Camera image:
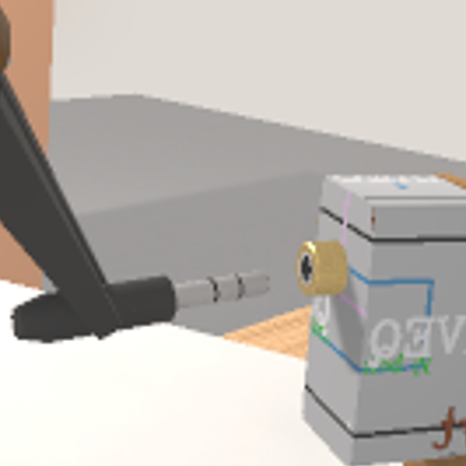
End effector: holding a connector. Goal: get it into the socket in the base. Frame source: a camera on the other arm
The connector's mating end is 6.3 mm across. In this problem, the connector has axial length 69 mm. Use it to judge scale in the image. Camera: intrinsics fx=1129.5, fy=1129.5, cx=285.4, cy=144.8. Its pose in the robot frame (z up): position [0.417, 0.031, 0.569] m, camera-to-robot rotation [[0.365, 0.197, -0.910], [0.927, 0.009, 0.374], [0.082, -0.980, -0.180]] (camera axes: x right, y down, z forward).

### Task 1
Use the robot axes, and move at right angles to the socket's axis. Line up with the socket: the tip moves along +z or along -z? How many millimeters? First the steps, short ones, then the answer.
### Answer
Move toward the bottom of the picture ≈ -3.2 mm, along [0.31, 0.00, -0.95]
Move to the far side ≈ -6.2 mm, along [-0.95, 0.00, -0.31]
z: -3.2 × -0.95 + -6.2 × -0.31 = 5.0 mm
Answer: 5.0 mm +z
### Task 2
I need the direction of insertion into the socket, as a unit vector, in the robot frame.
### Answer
[0.00, 1.00, 0.00]
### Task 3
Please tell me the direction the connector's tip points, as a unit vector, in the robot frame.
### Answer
[-0.19, 0.98, 0.05]
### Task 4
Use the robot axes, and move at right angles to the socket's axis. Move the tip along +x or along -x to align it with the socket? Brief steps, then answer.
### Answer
Move toward the bottom of the picture ≈ -3.2 mm, along [0.31, 0.00, -0.95]
Move to the far side ≈ -6.2 mm, along [-0.95, 0.00, -0.31]
x: -3.2 × 0.31 + -6.2 × -0.95 = 4.9 mm
Answer: +x
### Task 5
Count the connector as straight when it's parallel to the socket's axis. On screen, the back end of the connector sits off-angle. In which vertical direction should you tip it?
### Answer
Up
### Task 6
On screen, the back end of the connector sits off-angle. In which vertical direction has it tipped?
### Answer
Down
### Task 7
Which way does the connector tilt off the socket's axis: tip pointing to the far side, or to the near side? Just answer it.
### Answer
Far side
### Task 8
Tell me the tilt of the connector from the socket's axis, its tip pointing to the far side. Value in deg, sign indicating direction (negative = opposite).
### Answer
+10
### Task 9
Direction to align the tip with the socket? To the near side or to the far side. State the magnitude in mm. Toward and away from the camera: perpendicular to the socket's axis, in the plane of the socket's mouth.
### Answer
Unclear from this view: somewhere between 11.0 mm to the near side and 0.0 mm. A closer look or another angle would help.
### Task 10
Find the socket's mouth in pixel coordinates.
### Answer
(306, 268)
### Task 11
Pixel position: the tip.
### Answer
(266, 282)
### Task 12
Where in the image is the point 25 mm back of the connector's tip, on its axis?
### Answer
(183, 295)
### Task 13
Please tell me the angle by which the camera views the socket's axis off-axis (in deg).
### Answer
67
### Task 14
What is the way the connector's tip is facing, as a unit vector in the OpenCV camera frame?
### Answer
[0.84, -0.08, 0.53]
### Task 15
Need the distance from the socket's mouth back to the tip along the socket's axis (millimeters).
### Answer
9.3
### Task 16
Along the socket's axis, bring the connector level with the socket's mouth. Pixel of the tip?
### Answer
(297, 280)
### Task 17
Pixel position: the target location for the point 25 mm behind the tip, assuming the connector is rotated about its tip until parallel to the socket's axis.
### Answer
(176, 285)
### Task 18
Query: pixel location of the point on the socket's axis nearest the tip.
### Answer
(274, 269)
